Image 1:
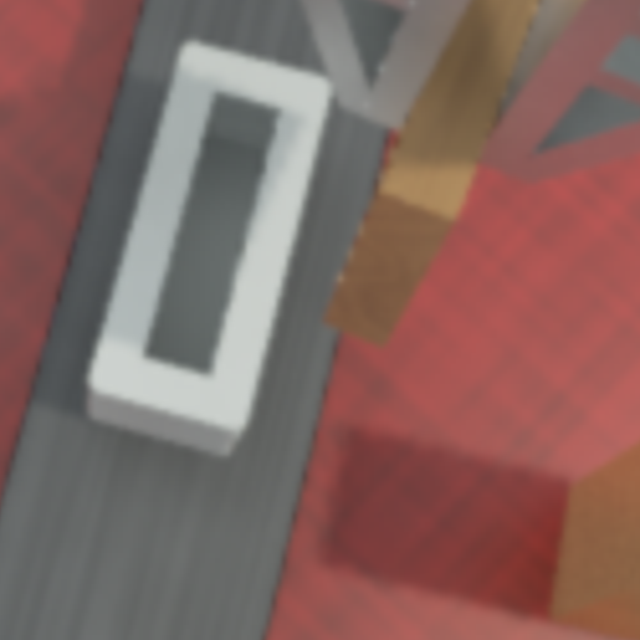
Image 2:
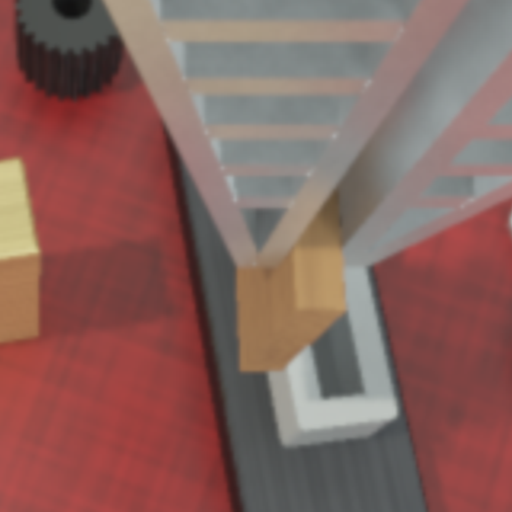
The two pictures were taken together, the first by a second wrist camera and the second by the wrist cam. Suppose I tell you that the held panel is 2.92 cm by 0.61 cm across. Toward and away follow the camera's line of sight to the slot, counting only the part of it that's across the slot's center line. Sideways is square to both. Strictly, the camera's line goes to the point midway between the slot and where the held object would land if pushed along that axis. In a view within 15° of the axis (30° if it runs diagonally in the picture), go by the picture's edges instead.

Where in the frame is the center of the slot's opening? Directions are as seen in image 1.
(213, 230)
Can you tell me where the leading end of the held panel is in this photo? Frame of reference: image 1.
(407, 196)
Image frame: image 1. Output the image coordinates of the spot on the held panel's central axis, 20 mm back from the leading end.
(442, 124)
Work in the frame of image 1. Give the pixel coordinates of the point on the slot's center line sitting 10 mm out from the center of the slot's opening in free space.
(220, 205)
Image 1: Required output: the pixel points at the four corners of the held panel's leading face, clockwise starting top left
(430, 50), (491, 74), (383, 349), (321, 323)
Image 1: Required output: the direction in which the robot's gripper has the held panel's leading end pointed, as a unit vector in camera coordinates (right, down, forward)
[0.01, 0.35, 0.94]
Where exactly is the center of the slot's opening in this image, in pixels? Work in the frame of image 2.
(325, 309)
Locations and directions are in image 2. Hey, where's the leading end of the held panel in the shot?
(256, 275)
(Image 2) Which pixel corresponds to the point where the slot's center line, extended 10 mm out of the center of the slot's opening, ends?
(337, 293)
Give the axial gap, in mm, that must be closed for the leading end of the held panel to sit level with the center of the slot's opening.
28.8 mm
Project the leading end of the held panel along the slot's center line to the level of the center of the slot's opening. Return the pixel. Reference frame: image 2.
(230, 323)
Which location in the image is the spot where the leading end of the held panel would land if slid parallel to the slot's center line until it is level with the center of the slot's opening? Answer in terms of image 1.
(364, 269)
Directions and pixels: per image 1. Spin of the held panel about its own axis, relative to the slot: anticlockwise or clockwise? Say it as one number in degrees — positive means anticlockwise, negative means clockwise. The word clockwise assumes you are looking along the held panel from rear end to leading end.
-8
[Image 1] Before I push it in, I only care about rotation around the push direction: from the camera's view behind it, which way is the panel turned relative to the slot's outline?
Clockwise
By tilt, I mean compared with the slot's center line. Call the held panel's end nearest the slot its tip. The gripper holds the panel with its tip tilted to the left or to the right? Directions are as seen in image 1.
The tip is tilted to the right.
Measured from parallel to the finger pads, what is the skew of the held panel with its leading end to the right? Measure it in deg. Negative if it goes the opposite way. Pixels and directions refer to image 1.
1
